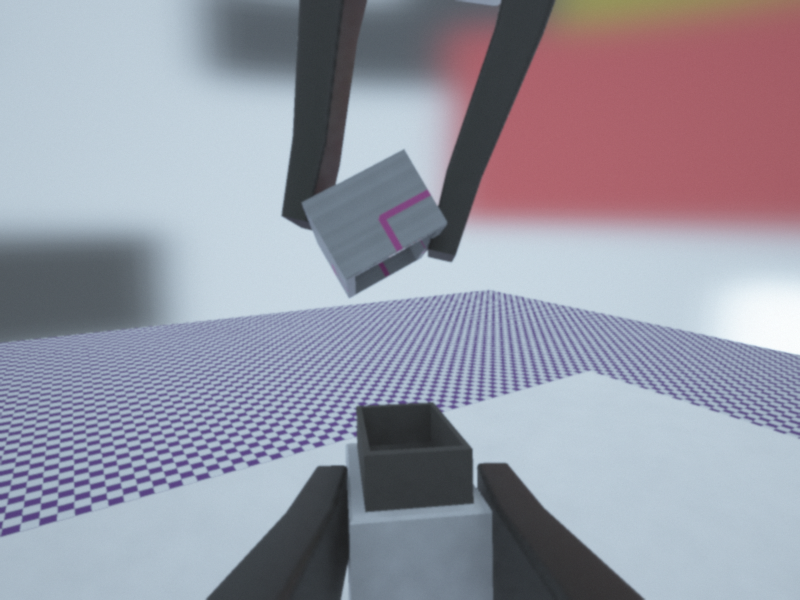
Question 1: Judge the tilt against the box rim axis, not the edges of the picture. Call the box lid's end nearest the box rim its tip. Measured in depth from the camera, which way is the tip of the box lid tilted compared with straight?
Toward the camera
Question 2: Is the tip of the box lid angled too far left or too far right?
Too far right
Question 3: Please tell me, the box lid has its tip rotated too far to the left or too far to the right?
Too far to the right.
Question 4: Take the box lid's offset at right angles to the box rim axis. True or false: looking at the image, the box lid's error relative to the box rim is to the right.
False
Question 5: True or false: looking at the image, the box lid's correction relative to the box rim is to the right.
True
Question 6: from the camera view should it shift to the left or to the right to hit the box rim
to the right
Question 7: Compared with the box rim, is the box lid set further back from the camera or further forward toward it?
Further back
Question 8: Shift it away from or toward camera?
Toward
